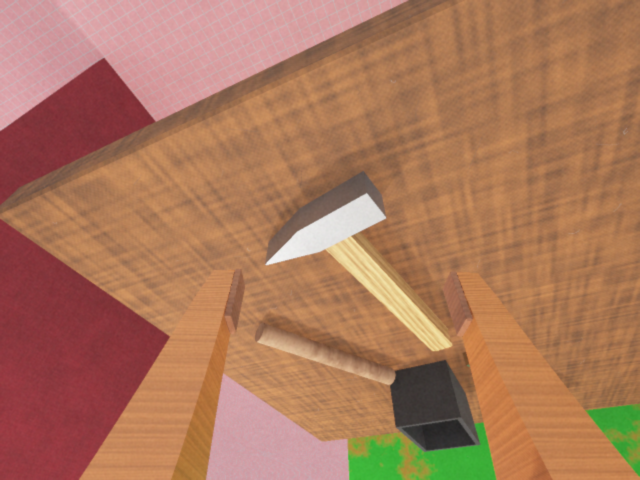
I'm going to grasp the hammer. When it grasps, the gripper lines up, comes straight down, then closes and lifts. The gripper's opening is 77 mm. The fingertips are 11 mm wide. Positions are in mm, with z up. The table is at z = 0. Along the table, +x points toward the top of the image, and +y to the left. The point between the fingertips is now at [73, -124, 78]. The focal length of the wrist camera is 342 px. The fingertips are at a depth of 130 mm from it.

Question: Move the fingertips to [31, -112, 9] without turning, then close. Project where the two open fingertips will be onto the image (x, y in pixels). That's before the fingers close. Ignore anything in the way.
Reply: [253, 232] and [380, 234]

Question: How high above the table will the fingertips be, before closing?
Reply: 9 mm

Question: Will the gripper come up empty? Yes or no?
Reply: No

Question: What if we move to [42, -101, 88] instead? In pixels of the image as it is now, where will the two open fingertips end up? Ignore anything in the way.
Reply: [196, 342] and [378, 344]

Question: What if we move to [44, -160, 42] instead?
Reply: [334, 260] and [484, 262]
